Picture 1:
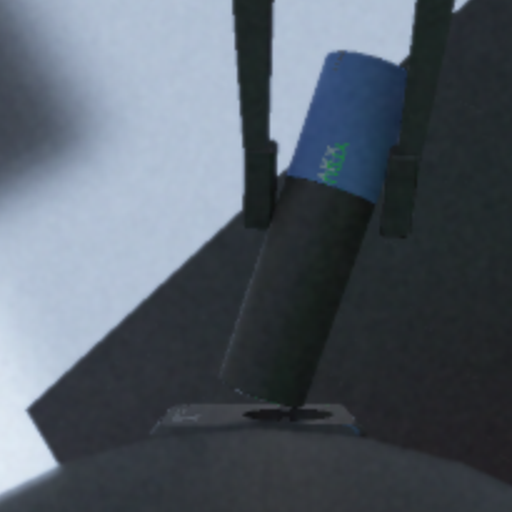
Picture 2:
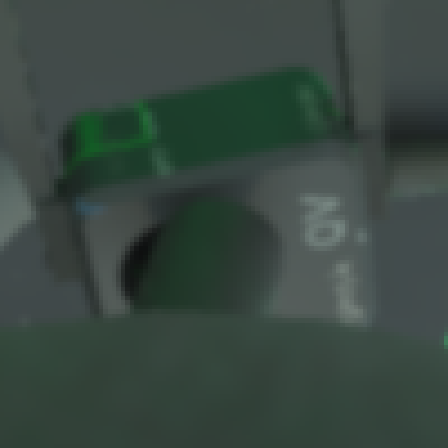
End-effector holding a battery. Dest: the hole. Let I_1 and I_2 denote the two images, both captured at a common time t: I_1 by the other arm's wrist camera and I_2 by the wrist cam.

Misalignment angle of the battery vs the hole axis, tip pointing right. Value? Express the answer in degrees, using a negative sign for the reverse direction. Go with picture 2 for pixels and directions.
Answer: +19
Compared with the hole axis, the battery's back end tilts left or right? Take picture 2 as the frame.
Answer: left
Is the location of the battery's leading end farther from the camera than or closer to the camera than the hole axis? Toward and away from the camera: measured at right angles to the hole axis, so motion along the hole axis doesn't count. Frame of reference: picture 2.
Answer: closer
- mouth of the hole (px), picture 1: (287, 414)
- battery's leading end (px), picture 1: (260, 393)
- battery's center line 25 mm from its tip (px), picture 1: (301, 274)
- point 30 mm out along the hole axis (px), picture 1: (287, 270)
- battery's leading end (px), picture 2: (221, 251)
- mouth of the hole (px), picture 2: (183, 272)
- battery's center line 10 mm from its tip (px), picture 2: (208, 291)
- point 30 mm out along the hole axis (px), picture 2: (213, 401)
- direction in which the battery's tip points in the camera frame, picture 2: [0.30, -0.57, 0.76]
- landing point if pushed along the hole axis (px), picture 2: (216, 231)
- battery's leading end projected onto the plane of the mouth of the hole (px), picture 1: (260, 418)
